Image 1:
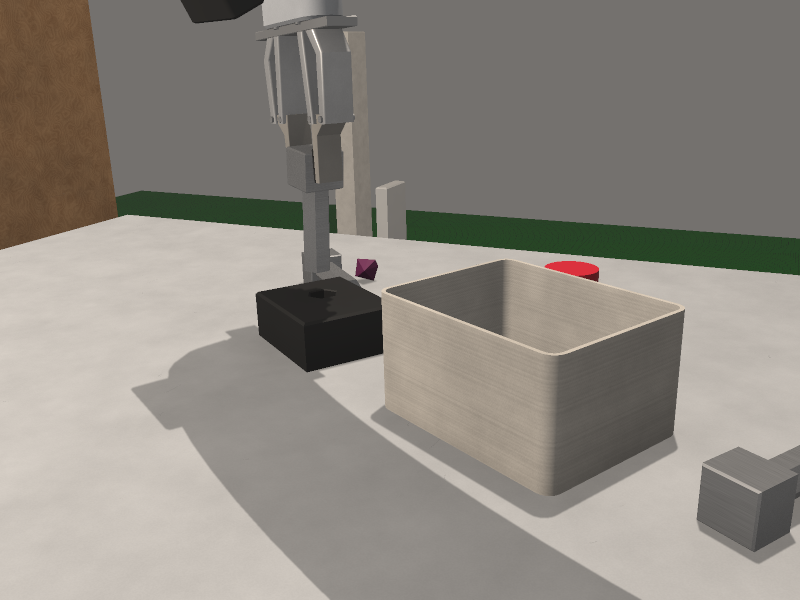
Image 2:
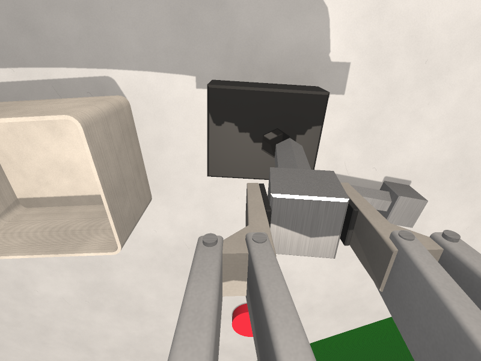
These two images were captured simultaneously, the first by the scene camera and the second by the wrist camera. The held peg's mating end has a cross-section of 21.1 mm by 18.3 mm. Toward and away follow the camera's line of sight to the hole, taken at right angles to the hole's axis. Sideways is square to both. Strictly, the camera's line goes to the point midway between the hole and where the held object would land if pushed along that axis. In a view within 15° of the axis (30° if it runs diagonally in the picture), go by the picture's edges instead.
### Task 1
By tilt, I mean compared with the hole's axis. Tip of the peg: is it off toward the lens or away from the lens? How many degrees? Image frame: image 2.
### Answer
Away from the lens, 2°
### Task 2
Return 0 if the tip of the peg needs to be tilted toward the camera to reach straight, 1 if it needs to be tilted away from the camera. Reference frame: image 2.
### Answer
0
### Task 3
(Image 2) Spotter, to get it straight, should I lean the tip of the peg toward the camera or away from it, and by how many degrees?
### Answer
Toward the camera, 2°
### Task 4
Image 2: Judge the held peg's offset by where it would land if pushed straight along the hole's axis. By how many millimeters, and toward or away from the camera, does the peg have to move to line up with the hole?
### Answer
3.4 mm toward the camera.
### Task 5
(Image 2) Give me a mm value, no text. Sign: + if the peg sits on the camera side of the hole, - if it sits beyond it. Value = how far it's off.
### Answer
-3.4
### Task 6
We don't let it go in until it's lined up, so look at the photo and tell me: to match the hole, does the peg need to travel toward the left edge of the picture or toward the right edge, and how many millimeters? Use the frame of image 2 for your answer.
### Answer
Toward the left edge, 6.1 mm
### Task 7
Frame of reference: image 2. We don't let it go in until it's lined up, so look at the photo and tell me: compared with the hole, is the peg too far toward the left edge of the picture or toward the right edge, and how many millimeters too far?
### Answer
Toward the right edge, 6.1 mm
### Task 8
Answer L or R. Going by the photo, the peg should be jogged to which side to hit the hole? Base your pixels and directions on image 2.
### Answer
L
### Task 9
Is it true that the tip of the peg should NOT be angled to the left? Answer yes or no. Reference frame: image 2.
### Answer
no
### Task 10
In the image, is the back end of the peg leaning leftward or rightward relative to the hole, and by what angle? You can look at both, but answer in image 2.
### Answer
Leftward, 4°
